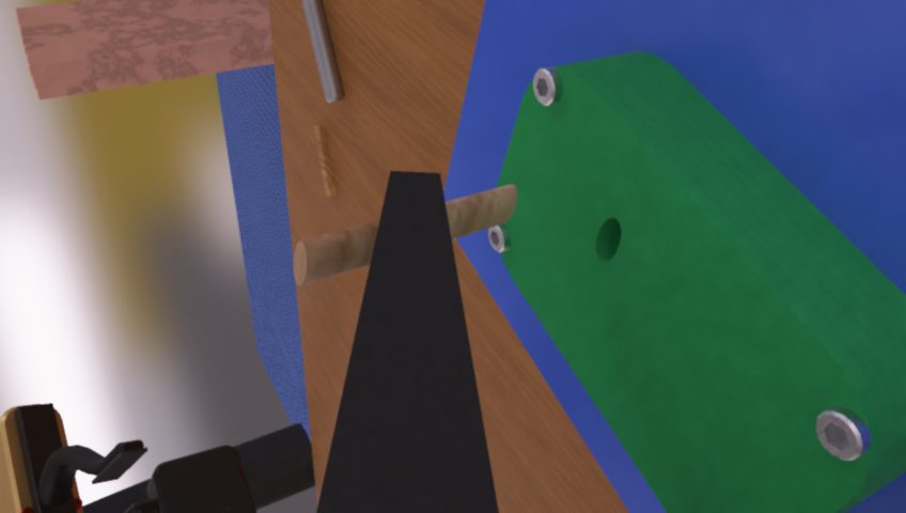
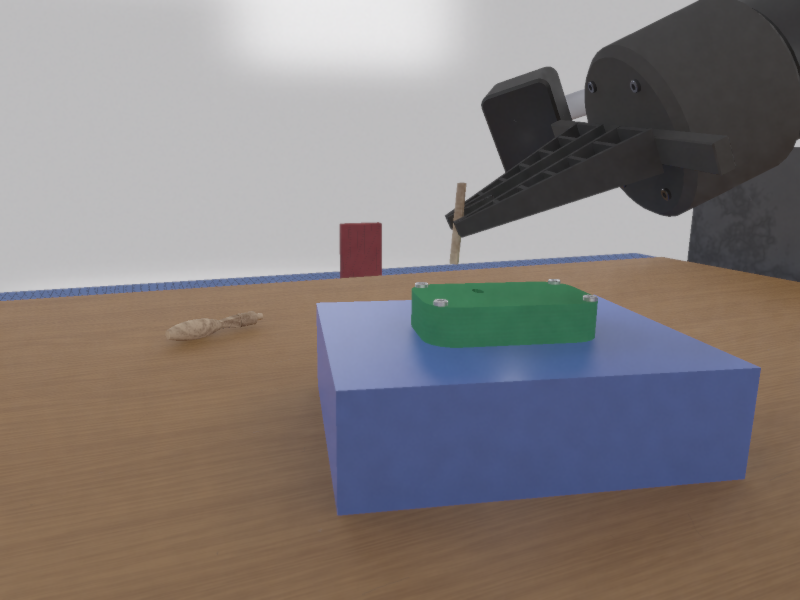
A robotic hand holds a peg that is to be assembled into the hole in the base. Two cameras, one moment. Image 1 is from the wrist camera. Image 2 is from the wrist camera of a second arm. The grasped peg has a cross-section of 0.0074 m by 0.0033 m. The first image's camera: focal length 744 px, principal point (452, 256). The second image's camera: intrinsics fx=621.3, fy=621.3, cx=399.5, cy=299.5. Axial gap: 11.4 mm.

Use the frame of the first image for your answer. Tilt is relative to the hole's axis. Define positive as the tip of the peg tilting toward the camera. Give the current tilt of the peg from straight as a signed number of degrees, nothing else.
-8
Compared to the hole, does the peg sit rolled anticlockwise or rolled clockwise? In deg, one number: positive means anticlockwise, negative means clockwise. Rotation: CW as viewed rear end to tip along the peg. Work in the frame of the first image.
0
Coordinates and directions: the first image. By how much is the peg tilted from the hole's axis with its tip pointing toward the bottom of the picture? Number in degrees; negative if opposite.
-1
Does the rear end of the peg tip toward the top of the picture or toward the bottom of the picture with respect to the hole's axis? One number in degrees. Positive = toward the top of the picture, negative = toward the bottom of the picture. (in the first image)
-1
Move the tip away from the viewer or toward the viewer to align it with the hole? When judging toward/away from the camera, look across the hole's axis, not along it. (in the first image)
toward
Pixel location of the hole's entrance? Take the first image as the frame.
(608, 240)
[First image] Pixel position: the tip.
(506, 204)
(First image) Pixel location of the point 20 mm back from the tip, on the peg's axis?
(388, 238)
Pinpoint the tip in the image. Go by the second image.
(453, 264)
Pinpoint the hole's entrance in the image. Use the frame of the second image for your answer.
(477, 291)
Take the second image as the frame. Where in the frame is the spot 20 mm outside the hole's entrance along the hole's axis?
(479, 243)
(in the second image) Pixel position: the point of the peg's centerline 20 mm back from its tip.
(458, 214)
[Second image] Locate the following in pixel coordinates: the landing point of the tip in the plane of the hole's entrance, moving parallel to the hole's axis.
(453, 291)
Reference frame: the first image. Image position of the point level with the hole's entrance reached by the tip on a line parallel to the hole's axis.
(571, 187)
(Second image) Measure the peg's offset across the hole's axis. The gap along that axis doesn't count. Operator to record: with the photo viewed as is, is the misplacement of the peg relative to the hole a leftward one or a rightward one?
Leftward
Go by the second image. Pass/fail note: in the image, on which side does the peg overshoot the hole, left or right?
Left
